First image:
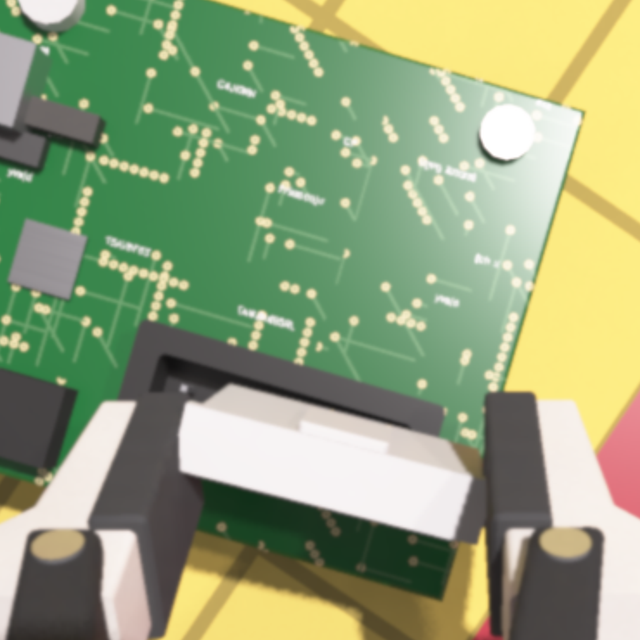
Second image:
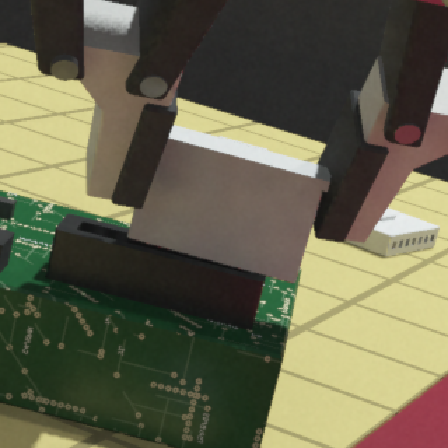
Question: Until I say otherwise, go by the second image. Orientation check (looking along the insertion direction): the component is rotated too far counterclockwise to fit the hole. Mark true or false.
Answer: True
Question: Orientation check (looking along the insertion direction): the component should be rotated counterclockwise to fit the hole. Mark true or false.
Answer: False
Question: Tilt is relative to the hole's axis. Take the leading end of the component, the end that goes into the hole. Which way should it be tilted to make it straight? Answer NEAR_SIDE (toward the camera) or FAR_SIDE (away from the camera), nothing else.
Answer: NEAR_SIDE
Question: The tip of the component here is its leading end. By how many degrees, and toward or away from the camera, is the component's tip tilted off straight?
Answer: 9 degrees, away from the camera.
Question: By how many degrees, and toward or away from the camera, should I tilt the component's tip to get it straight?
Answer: 9 degrees, toward the camera.
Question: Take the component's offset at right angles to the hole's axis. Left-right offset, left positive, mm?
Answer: -9.2 mm
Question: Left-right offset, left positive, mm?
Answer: -9.2 mm
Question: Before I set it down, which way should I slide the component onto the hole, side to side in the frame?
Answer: Left
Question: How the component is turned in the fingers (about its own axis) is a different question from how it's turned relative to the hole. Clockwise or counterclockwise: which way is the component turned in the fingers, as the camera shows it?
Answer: clockwise
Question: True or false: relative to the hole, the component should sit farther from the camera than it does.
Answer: True
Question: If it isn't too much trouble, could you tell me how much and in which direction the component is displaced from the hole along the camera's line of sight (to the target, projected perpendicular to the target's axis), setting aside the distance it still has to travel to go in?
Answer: 1.1 mm toward the camera
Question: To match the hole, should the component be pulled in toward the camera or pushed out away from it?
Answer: Pushed out
